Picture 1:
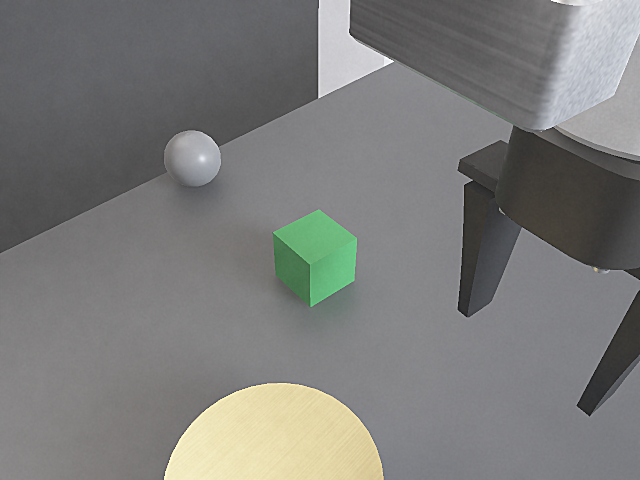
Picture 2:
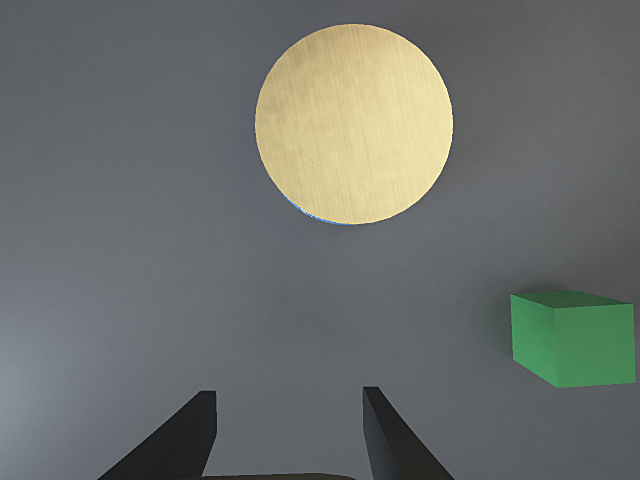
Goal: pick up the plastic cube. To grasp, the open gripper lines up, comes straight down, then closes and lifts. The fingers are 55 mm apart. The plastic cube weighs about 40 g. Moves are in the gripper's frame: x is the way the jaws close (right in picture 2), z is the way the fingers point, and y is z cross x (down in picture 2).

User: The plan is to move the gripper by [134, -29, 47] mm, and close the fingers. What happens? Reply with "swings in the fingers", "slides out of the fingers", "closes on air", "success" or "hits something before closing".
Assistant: success

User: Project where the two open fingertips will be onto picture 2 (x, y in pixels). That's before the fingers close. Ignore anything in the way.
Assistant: [503, 303] and [609, 301]
